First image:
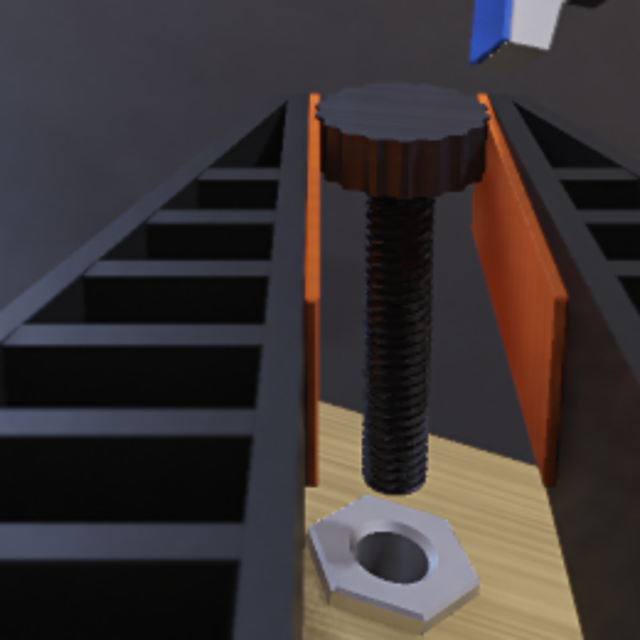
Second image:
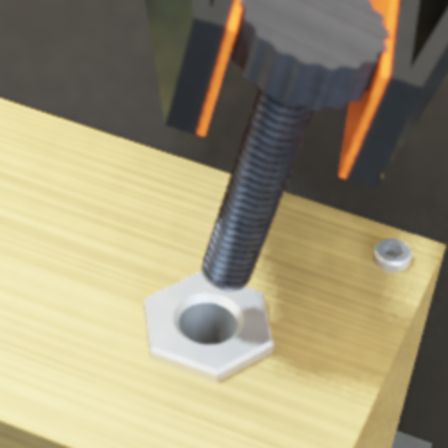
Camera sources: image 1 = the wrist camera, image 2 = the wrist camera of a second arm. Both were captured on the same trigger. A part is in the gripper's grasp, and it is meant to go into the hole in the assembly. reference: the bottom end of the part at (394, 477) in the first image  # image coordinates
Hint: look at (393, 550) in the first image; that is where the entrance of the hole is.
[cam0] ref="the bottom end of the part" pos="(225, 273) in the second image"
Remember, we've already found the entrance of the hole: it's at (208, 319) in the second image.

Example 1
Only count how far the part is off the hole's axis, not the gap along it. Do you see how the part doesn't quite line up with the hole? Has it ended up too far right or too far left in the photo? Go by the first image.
It's ended up too far left.
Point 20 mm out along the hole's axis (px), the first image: (438, 363)
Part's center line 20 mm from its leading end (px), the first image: (398, 277)
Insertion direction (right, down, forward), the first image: [-0.18, 0.94, 0.29]
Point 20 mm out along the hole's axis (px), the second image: (218, 189)
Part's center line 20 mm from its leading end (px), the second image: (272, 140)
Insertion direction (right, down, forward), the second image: [-0.06, 0.63, 0.77]
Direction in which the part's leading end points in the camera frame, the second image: [-0.24, 0.59, 0.77]
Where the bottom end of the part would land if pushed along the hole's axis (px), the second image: (221, 320)
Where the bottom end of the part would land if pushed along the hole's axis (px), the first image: (377, 548)
